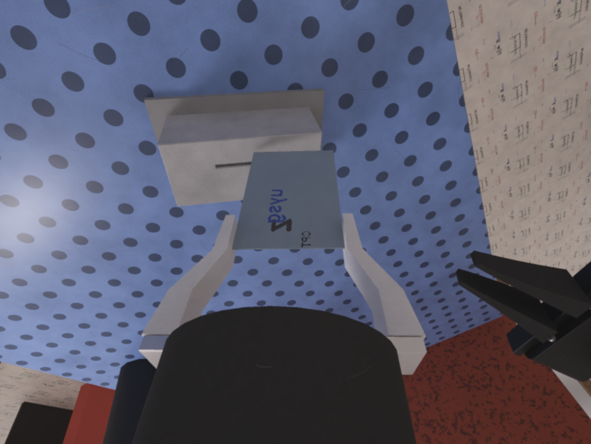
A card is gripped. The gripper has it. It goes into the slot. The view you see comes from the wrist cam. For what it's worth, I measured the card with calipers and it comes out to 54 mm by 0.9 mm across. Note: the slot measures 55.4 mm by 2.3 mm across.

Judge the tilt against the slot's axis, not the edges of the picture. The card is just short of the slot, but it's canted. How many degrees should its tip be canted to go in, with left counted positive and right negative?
+12°

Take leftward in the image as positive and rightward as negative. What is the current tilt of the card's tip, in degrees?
-12°

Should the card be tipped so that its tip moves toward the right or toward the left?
Its tip should move toward the left.

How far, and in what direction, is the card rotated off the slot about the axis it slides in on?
3 degrees counterclockwise

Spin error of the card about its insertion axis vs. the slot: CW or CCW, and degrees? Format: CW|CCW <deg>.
CCW 3

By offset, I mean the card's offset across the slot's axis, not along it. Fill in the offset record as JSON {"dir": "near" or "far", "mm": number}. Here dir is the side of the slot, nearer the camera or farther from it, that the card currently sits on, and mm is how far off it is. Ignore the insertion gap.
{"dir": "near", "mm": 6}

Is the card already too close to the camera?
Yes

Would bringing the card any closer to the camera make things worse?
Yes

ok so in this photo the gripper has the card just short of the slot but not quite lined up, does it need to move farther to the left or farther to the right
farther to the left

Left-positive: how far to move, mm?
27 mm

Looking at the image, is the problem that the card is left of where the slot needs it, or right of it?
It's right of it.
